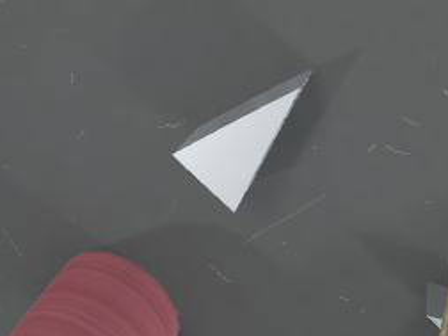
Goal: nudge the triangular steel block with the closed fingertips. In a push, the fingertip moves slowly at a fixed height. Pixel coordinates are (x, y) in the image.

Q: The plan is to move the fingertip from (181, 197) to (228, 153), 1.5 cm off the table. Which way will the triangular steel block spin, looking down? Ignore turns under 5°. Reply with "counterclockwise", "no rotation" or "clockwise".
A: no rotation
